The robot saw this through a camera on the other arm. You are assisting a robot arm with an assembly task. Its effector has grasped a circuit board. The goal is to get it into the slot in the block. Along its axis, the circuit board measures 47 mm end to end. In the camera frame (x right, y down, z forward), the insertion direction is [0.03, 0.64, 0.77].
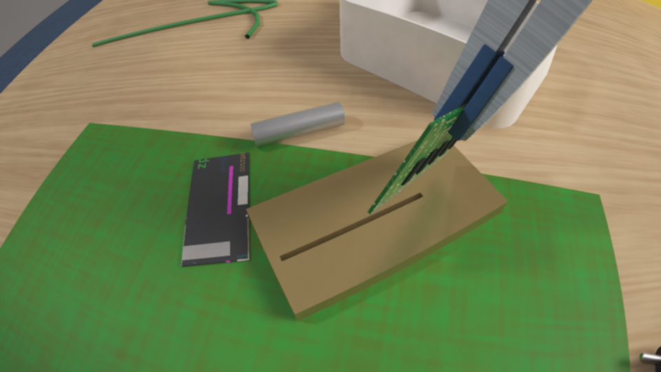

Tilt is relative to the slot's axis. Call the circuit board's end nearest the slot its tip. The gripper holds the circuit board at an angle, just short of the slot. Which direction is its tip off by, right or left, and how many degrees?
Left, 22.1 degrees
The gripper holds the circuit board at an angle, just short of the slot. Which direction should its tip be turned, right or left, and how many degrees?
Right, 22.1 degrees
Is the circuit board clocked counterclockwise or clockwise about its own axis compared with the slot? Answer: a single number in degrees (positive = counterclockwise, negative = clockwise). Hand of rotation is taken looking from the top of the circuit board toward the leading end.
20.6
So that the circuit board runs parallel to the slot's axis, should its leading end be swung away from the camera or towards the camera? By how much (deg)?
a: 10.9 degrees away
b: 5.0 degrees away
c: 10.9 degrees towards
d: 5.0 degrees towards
a
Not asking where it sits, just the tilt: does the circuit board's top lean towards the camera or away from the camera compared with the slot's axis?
Away
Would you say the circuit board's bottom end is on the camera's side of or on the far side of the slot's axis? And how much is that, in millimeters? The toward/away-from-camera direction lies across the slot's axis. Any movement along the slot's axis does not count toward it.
Far side, 15.8 mm
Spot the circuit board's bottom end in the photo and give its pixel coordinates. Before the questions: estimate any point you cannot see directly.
(413, 178)
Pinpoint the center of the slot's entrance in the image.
(356, 225)
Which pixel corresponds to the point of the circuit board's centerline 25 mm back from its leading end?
(441, 141)
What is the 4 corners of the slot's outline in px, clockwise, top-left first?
(279, 255), (419, 192), (423, 196), (282, 261)
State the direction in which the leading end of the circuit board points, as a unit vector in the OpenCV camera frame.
[-0.37, 0.66, 0.65]
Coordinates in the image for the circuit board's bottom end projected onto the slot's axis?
(357, 196)
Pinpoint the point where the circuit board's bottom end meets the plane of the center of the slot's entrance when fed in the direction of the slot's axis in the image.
(407, 207)
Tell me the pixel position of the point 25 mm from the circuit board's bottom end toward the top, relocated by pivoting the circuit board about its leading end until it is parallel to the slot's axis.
(421, 141)
